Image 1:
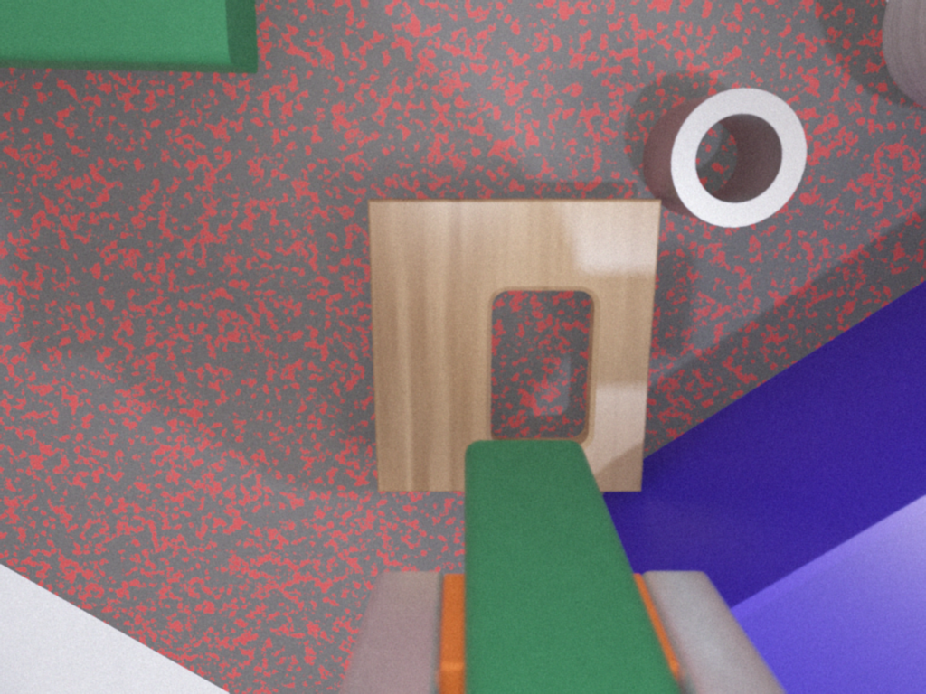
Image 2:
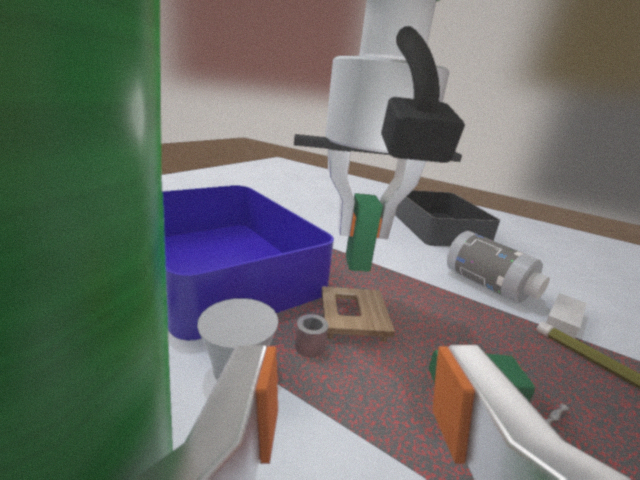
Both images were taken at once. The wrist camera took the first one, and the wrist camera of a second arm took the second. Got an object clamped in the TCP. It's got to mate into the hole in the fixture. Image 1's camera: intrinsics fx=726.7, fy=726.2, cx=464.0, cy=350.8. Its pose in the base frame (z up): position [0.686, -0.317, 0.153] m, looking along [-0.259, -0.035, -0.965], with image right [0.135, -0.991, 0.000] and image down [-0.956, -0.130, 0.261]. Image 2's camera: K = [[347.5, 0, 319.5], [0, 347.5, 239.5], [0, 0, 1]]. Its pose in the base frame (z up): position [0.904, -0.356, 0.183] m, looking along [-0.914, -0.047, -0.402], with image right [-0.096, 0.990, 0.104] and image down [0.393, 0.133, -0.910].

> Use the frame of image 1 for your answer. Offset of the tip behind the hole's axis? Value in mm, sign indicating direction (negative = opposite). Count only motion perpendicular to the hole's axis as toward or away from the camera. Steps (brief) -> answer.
Image 1: tip at (522, 530), hole at (541, 372)
Image 2: tip at (357, 262), hole at (348, 303)
Let g be the gap along the axis, d the offset away from image 1's camera, and s the offset to the right in image 1
s ≈ -9.9 mm
In image 1 it looks 23.3 mm out along the axis: 0.31 g + 0.95 d + 0.11 s = 23.3
In image 2 it looks 36.9 mm out along the axis: 0.84 g + 0.5 d - 0.24 s = 36.9
Solving: g = 32.0 mm, d = 15.2 mm
Final answer: 15.2
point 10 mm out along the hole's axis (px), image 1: (547, 387)
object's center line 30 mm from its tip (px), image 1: (541, 651)
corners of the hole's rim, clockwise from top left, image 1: (492, 291), (596, 291), (588, 448), (490, 448)
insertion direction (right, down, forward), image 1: [0.00, -0.26, 0.97]
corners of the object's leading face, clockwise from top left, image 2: (344, 253), (365, 255), (371, 272), (348, 270)
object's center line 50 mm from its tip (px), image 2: (366, 208)
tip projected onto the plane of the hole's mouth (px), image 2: (352, 293)
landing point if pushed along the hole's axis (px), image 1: (510, 452)
